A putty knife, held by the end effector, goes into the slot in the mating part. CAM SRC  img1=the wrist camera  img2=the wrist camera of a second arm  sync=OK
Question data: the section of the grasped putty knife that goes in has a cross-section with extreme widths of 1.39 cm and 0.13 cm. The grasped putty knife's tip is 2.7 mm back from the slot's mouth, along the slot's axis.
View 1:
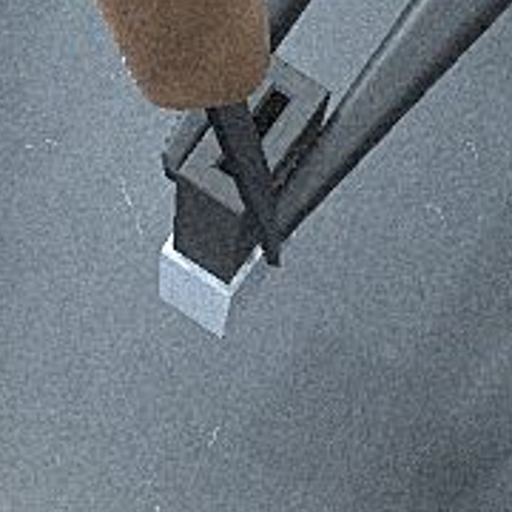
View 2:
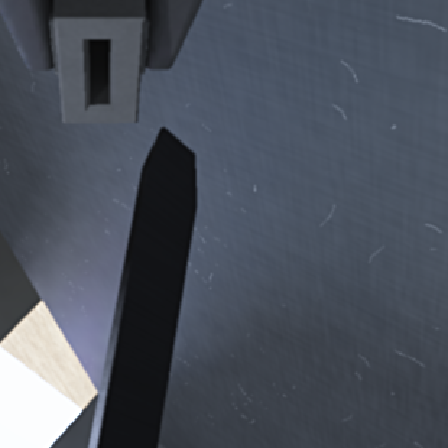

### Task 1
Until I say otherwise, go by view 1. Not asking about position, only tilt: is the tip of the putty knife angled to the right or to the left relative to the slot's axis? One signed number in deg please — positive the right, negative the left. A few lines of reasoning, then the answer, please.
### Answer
Tip at (276, 237)
50 mm back along its center line: (225, 99)
If it were straight, that would be at (310, 115)
The difference has a component of 87.2 px to the left
At about 8.52 px/mm, that's 87.2 / 8.52 = 10.2 mm
Its rear end leans asin(10.2 / 50) = 12° that way, so its tip points to the right
=> 12
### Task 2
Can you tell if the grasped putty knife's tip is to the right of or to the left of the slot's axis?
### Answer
Right
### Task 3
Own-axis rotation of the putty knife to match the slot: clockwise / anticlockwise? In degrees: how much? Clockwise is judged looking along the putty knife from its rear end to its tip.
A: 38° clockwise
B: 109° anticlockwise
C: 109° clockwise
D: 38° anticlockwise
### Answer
A
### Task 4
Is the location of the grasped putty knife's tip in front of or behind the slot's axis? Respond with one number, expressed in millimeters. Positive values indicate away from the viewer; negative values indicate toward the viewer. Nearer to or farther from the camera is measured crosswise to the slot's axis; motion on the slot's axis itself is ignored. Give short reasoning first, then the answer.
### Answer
View 1: tip at (276, 237), slot at (254, 131)
View 2: tip at (178, 140), slot at (99, 77)
Let g be the gap along the axis, d the offset away from view 1's camera, and s the offset to the right in view 1
s ≈ 6.7 mm
In view 1 it looks -14.7 mm out along the axis: 0.35 g + 0.93 d - 0.04 s = -14.7
In view 2 it looks 9.7 mm out along the axis: 0.81 g - 0.55 d - 0.22 s = 9.7
Solving: g = 2.6 mm, d = -16.5 mm
=> -16.5
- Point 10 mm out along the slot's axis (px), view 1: (259, 107)
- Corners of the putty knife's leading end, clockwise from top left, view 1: (272, 208), (277, 208), (280, 266), (276, 267)
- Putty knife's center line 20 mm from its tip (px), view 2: (158, 258)
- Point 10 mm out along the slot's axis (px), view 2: (100, 137)
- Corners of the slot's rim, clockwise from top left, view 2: (88, 42), (111, 42), (110, 108), (89, 108)
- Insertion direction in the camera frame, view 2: [-0.01, -0.93, 0.37]
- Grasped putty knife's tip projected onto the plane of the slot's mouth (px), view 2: (178, 126)
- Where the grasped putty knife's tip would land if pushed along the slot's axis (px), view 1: (275, 242)
